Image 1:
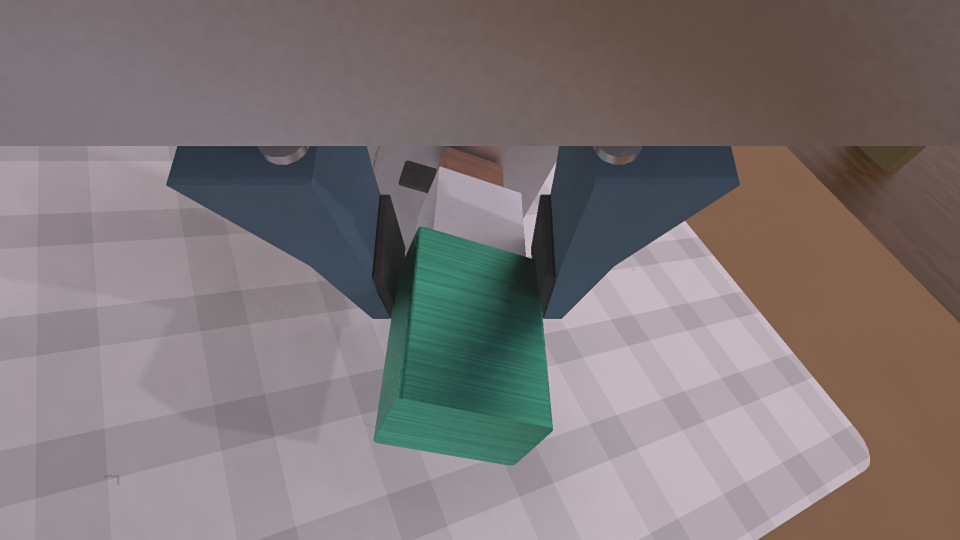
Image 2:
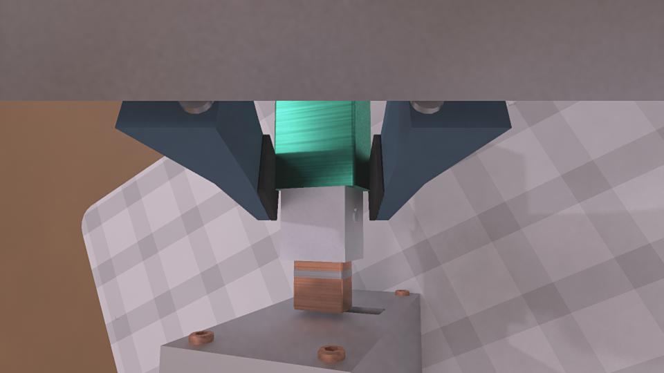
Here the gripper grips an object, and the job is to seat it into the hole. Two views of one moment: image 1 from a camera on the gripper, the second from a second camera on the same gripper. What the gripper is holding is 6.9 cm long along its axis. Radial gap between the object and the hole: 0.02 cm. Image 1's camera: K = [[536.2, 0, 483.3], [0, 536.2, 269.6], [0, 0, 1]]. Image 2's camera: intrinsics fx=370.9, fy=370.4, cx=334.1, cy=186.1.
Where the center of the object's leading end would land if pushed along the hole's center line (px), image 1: (469, 164)
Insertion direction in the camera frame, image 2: [0.00, 0.99, -0.12]
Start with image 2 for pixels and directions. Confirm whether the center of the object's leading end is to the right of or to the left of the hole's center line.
Left
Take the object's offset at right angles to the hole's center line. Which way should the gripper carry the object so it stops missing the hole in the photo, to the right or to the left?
It should carry it to the right.
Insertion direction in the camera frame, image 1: [0.00, -0.74, 0.68]
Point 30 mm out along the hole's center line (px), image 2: (356, 207)
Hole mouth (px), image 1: (430, 181)
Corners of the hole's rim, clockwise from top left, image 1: (405, 159), (464, 177), (454, 201), (397, 184)
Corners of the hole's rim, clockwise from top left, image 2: (327, 310), (337, 305), (385, 308), (379, 314)
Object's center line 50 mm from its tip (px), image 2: (323, 134)
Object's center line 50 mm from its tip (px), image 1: (464, 335)
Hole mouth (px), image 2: (357, 309)
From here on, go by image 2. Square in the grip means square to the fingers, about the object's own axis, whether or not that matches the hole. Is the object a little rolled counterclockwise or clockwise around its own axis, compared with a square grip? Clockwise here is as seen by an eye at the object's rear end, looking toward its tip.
Clockwise
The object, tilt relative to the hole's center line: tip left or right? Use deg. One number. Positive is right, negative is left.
0
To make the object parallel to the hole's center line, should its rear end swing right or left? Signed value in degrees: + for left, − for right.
0
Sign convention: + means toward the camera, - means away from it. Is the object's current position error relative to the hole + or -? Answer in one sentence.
The error is +.
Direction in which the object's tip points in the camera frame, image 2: [0.00, 0.99, -0.12]
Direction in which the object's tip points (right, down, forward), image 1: [0.00, -0.74, 0.68]
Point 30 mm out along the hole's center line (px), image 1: (421, 268)
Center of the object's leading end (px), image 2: (322, 308)
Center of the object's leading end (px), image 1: (469, 168)
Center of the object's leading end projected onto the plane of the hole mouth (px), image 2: (322, 313)
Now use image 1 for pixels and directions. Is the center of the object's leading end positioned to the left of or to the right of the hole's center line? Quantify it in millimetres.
Right, 9.4 mm
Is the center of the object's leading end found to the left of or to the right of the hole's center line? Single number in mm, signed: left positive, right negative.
-9.4
